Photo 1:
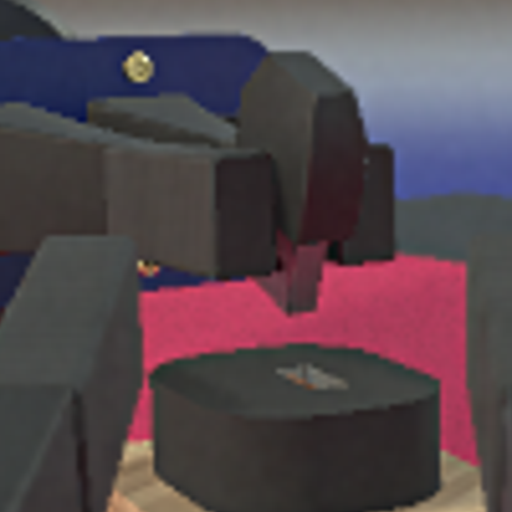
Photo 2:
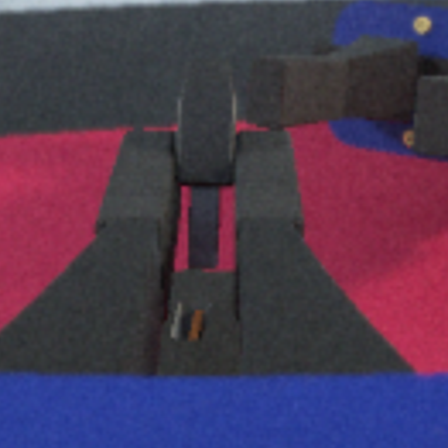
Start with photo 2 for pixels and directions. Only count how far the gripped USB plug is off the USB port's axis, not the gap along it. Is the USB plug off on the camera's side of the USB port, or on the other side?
the camera's side
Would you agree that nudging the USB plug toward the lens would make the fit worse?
Yes
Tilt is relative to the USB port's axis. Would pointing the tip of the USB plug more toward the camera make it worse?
Yes
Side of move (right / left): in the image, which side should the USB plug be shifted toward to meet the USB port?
Left
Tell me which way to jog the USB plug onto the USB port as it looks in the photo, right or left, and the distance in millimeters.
Left, 2.2 millimeters
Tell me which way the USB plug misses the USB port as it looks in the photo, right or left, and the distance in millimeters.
Right, 2.2 millimeters
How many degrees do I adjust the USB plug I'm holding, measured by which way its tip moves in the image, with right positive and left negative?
3.1°
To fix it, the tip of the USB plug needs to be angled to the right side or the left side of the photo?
It needs to be angled to the right side.
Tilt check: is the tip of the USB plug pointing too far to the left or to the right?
left
